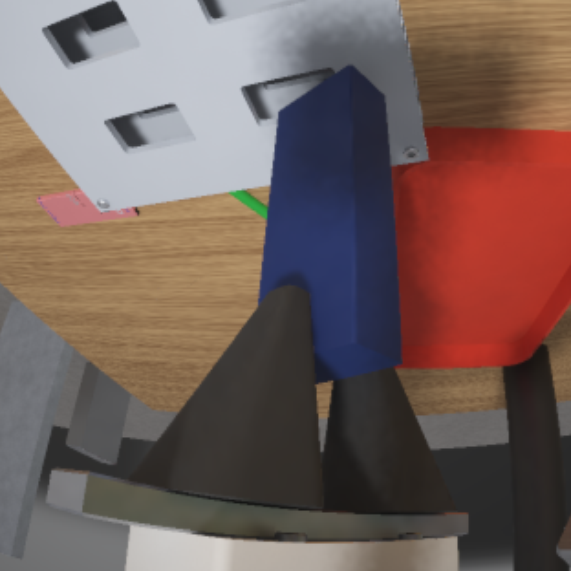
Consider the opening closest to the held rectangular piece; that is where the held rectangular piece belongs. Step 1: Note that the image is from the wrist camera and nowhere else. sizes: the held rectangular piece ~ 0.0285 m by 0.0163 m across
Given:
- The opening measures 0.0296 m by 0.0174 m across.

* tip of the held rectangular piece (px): (330, 104)
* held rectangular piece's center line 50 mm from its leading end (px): (328, 252)
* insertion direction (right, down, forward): [0.07, -0.74, 0.67]
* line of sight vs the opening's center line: 39.3°
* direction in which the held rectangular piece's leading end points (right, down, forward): [0.05, -0.78, 0.62]
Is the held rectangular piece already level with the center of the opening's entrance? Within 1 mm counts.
no
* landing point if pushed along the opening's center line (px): (331, 91)
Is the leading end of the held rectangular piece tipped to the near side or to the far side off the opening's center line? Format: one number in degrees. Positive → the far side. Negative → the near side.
-3.4
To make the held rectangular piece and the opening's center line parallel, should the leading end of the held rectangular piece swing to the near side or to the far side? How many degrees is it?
far side, 3.4°
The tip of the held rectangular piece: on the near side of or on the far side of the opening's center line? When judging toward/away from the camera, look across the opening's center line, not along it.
near side
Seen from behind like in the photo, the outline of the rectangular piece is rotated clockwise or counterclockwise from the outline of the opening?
counterclockwise
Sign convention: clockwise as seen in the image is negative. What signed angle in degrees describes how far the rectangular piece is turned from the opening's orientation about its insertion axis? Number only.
25.6
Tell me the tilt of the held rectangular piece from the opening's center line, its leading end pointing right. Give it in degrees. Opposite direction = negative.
-1.4
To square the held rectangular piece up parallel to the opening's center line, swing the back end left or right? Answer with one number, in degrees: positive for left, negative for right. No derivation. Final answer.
1.4
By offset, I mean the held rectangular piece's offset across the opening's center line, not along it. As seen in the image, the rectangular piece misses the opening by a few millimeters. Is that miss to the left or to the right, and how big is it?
To the right, 11.2 mm
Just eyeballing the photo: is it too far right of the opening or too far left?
It's too far right.
